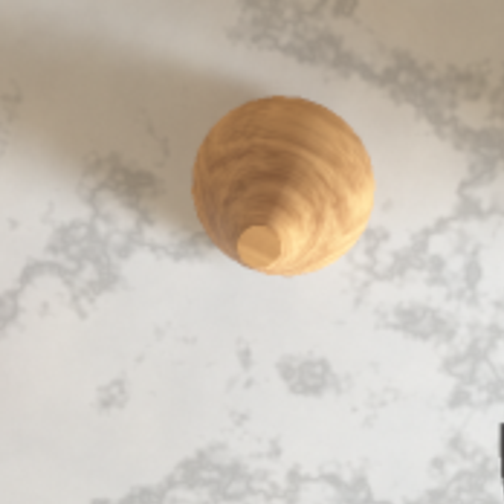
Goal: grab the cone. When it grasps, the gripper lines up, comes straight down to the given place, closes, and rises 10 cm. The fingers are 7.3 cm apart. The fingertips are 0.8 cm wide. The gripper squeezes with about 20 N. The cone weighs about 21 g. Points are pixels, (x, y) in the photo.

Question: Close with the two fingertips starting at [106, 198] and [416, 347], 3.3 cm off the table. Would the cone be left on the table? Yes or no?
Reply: Yes
